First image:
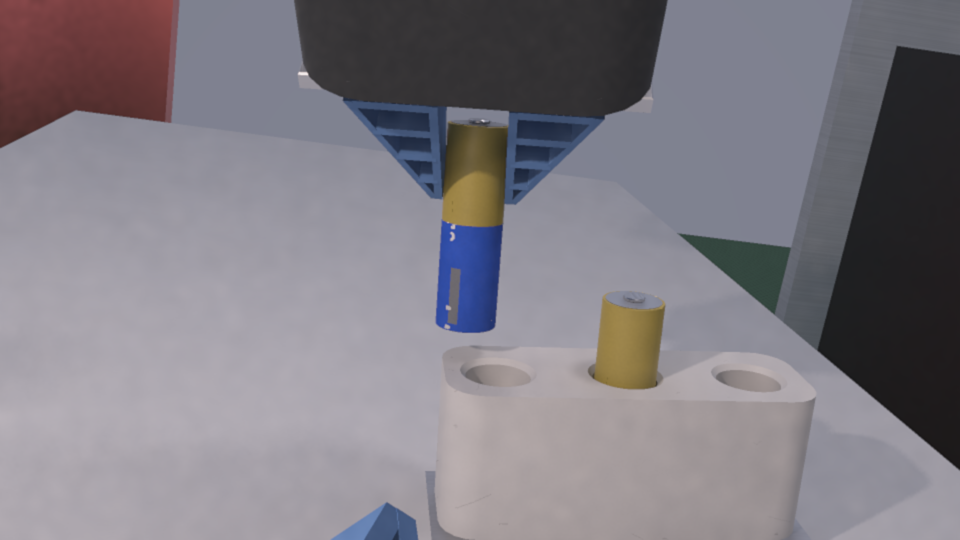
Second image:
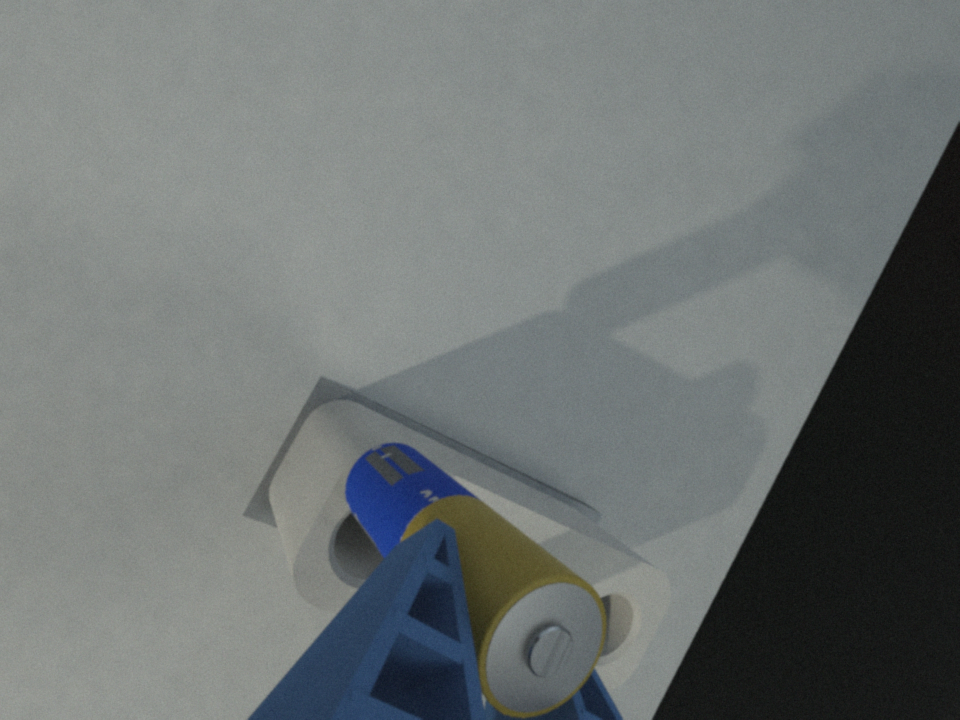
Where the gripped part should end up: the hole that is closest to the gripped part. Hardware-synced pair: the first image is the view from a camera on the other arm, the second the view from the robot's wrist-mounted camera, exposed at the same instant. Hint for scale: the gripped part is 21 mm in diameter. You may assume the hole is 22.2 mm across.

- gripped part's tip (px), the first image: (465, 324)
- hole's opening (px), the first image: (498, 371)
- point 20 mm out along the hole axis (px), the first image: (502, 315)
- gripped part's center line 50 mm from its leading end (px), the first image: (475, 182)
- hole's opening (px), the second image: (378, 543)
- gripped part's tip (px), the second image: (388, 485)
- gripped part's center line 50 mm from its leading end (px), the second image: (482, 581)
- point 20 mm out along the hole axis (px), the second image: (401, 582)
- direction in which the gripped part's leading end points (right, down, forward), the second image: [-0.44, -0.15, 0.88]
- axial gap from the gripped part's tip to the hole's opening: 10.3 mm
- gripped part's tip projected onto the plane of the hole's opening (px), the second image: (377, 470)
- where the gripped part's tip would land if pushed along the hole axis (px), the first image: (463, 352)
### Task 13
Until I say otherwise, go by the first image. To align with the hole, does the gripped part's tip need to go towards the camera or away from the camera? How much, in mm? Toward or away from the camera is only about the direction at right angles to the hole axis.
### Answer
towards, 15.7 mm
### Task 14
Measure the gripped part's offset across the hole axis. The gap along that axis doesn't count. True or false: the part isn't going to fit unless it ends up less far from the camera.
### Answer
True
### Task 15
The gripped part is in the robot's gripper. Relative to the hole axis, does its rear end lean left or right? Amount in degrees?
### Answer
right, 0.2°
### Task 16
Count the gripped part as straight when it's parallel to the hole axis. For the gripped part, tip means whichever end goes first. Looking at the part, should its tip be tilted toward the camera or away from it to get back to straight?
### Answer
away
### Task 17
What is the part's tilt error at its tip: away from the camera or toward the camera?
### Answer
The tip is off by 2.8° toward the camera.
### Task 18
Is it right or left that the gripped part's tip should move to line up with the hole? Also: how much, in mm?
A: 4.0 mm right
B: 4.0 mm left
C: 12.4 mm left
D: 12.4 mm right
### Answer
D
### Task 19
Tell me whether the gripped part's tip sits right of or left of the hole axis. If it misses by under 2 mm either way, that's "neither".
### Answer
left
